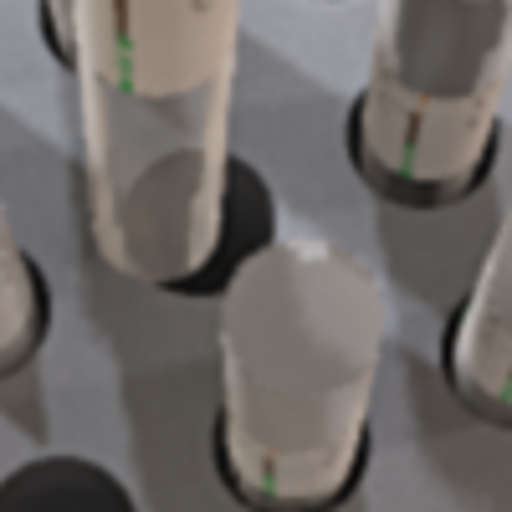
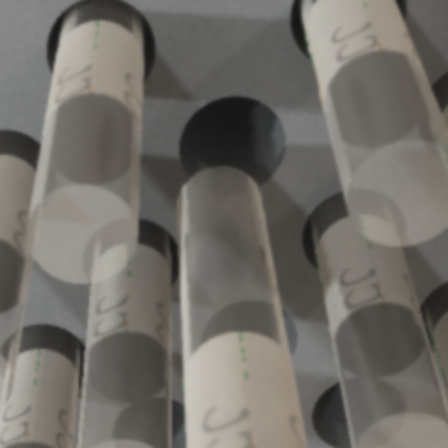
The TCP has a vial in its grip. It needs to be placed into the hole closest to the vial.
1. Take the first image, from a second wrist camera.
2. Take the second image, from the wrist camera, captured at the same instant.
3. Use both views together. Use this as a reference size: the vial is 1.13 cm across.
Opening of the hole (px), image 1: (199, 221)
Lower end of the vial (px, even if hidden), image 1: (155, 224)
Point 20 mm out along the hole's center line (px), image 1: (194, 159)
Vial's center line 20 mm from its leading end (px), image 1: (155, 147)
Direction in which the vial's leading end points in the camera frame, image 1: [0.00, 0.30, 0.95]
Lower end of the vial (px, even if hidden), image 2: (218, 203)
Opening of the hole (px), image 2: (232, 147)
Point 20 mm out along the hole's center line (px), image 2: (238, 214)
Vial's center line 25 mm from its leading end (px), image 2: (228, 288)
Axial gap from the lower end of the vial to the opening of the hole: 8.6 mm
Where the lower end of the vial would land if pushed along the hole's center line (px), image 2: (216, 175)
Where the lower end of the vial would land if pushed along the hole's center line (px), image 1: (159, 248)
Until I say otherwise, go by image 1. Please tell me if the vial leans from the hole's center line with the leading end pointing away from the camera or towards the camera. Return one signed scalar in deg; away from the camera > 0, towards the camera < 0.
-3
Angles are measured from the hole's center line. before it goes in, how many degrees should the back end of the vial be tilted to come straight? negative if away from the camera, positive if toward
+3°
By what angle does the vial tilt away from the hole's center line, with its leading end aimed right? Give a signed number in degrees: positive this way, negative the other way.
-3
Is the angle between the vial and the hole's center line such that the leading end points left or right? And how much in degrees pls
3 deg left
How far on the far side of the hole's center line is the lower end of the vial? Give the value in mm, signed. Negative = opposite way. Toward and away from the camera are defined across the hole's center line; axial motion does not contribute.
-2.2
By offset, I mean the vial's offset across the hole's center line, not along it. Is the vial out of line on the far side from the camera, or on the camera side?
On the camera side, 2.2 mm.
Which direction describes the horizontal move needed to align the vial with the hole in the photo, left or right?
Right
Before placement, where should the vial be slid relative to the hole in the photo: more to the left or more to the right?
It should be slid more to the right.
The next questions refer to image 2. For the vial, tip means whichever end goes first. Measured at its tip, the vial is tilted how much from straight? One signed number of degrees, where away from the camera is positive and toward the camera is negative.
+4°
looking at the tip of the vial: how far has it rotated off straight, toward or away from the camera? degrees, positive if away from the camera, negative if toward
+4°
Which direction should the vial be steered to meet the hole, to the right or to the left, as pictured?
It should be steered to the right.
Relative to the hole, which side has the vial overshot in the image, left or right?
Left
